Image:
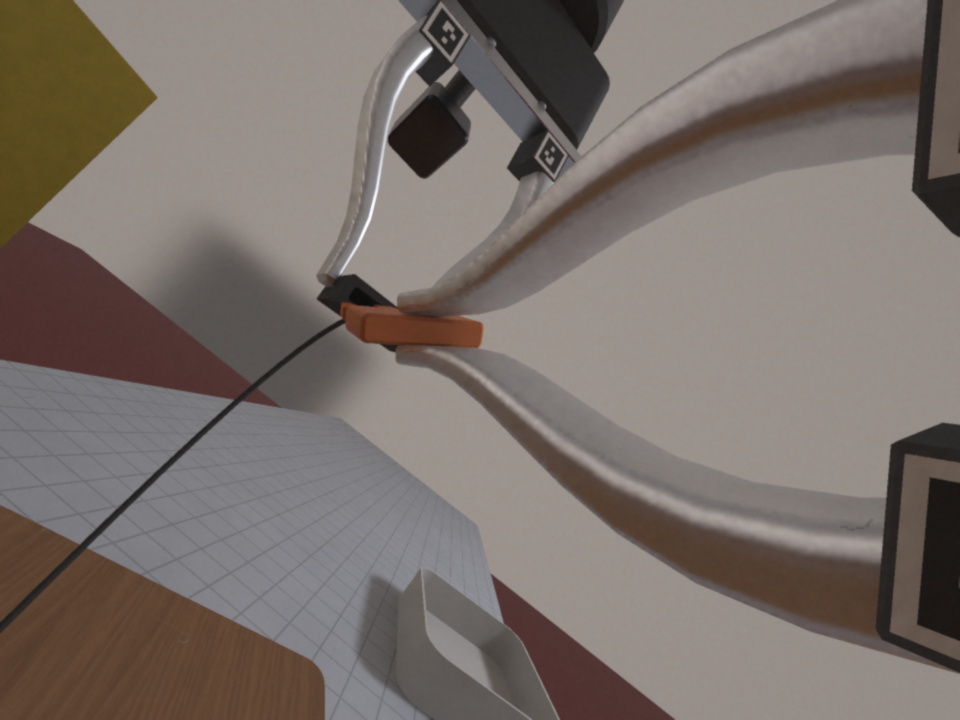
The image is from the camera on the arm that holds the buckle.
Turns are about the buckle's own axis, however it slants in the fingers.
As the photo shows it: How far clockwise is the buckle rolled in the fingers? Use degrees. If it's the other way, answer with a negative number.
1
